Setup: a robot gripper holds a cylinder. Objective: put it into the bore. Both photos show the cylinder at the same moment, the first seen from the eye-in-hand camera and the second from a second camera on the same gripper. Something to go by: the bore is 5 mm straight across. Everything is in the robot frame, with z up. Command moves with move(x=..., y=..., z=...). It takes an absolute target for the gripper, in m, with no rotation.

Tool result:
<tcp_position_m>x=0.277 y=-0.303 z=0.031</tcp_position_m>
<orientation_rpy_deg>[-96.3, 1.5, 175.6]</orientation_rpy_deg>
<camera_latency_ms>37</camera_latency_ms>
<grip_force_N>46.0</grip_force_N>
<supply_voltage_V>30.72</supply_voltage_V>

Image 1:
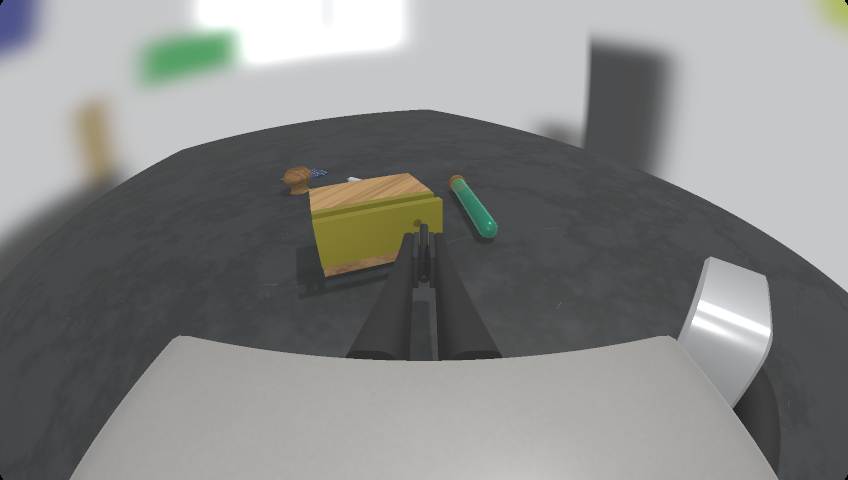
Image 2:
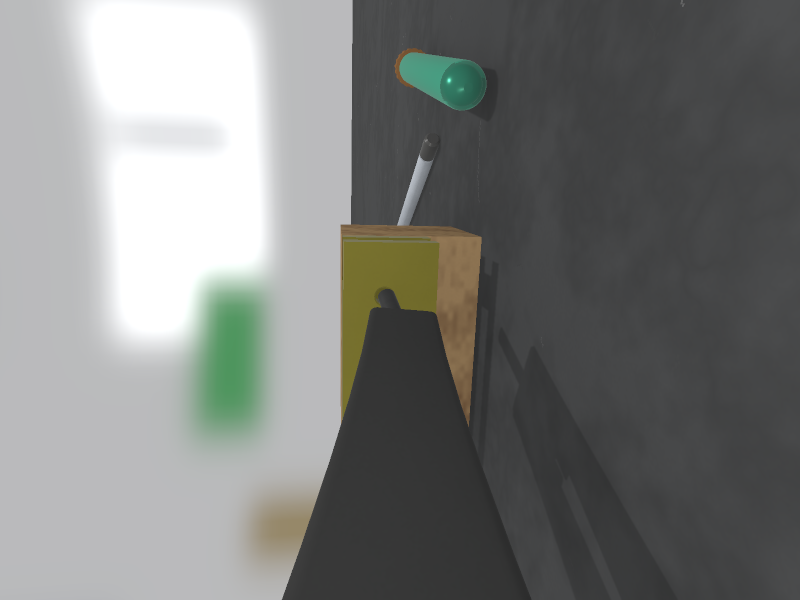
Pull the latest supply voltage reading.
30.72 V
